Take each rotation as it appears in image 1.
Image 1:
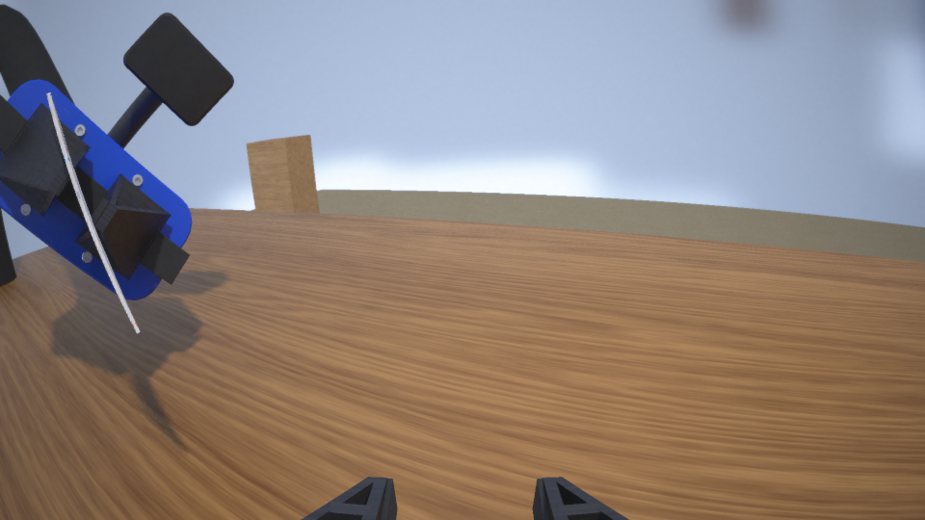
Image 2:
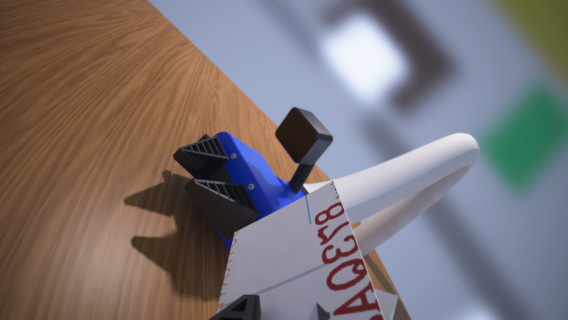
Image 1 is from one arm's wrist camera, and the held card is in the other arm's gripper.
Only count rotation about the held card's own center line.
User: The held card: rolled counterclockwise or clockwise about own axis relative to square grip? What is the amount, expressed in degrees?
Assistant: Clockwise, 31 degrees
